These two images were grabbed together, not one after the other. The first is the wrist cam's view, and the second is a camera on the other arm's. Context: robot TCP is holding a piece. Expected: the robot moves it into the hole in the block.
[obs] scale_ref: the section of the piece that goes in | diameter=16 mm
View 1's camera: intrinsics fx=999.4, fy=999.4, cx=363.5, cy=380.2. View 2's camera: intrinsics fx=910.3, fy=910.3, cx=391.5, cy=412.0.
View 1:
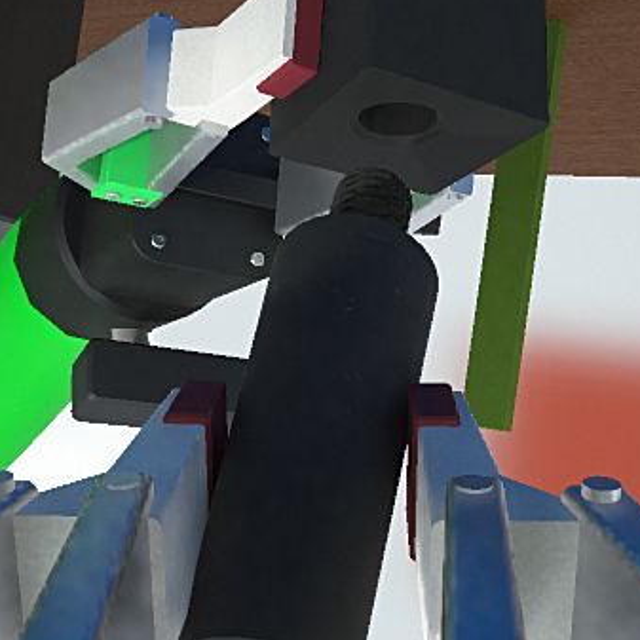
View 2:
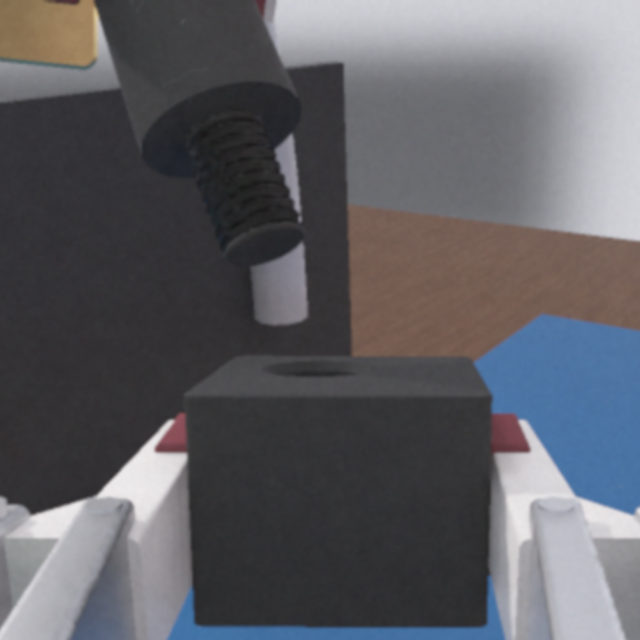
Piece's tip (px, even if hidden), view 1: [374, 196]
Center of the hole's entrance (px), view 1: [397, 125]
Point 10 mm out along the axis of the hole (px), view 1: [397, 168]
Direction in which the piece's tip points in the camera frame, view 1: [0.15, -0.75, 0.64]
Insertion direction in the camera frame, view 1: [0.01, -0.98, 0.21]
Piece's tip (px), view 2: [266, 248]
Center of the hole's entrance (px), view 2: [318, 368]
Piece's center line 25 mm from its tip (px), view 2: [221, 128]
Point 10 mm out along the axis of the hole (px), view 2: [317, 312]
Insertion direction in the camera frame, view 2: [0.00, 0.98, 0.19]
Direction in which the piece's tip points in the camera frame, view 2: [0.36, 0.92, -0.16]
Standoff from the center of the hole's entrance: 21 mm
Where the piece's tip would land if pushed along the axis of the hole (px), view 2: [269, 363]
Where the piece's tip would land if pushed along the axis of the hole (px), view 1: [375, 100]
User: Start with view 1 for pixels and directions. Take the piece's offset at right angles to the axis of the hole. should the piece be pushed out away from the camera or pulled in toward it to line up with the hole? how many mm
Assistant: pushed out away from the camera, 11 mm
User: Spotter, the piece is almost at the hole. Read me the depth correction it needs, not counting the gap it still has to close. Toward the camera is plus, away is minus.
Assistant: -11 mm
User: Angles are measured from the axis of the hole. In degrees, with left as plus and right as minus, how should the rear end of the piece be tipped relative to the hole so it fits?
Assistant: -8°
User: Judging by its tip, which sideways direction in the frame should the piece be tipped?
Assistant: Left
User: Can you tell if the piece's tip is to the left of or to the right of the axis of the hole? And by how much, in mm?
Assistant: 5 mm left
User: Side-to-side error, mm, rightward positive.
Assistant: -5 mm
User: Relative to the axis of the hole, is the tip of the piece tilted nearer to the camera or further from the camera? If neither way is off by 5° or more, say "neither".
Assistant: Further
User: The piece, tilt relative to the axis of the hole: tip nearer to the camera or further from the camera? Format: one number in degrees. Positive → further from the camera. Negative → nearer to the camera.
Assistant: +28
